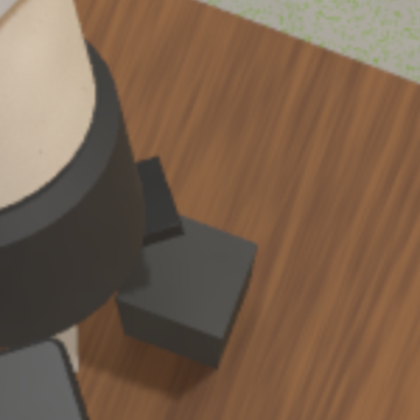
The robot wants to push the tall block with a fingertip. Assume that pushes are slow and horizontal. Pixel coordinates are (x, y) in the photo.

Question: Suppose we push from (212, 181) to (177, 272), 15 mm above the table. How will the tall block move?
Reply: It slides, and turns counterclockwise by about 20° (seen from above).
